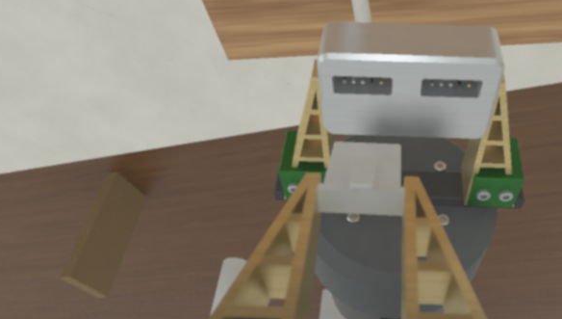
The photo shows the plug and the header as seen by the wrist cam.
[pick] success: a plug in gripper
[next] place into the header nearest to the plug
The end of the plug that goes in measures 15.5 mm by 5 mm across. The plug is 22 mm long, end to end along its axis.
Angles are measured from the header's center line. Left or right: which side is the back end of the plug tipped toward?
Left
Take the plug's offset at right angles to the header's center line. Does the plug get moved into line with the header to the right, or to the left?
left
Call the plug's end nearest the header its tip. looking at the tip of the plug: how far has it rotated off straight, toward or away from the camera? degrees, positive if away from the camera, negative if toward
+18°
